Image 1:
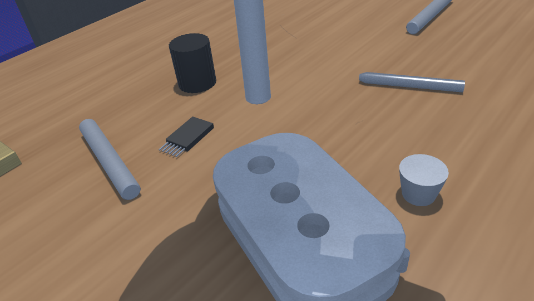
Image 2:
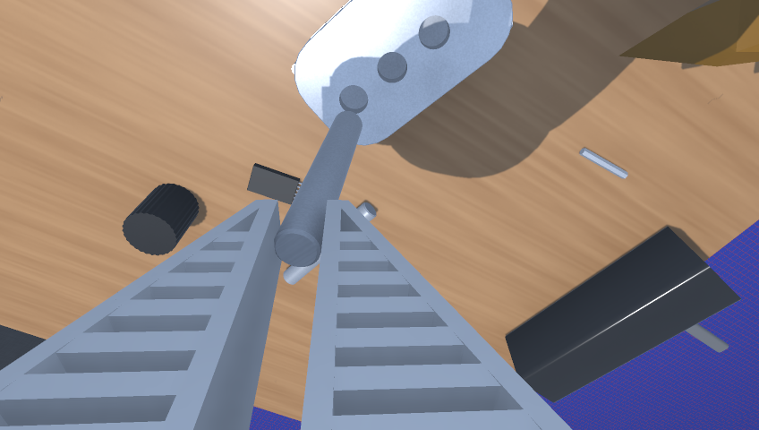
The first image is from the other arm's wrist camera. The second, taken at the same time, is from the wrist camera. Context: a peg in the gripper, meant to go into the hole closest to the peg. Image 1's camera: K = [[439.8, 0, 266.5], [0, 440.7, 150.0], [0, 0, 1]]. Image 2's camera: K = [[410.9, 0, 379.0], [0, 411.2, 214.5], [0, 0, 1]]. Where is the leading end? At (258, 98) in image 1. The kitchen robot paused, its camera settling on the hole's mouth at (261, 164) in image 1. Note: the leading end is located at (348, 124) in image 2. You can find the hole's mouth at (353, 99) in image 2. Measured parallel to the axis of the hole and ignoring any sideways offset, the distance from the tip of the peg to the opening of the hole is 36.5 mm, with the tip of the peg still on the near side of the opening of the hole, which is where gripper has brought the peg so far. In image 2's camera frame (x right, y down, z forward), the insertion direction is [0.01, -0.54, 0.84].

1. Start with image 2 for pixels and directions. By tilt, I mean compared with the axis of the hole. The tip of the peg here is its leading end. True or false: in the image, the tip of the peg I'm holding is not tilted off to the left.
True
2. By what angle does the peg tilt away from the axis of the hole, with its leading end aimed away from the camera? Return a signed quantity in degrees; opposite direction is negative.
-2
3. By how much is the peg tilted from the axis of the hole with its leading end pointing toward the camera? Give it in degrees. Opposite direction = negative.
+2
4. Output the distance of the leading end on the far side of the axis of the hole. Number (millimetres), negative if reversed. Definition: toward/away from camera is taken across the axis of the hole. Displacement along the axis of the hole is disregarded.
-2.3
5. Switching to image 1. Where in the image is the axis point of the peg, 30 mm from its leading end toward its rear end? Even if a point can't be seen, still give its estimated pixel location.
(251, 27)
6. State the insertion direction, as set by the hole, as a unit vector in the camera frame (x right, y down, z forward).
[0.08, 0.76, 0.64]
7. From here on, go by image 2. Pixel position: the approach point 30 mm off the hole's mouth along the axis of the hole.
(348, 123)
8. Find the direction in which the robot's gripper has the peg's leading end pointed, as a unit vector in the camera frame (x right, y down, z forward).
[0.09, -0.55, 0.83]
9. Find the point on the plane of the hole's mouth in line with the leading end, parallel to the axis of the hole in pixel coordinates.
(354, 94)
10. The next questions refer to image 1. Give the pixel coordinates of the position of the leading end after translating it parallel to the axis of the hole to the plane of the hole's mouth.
(265, 165)
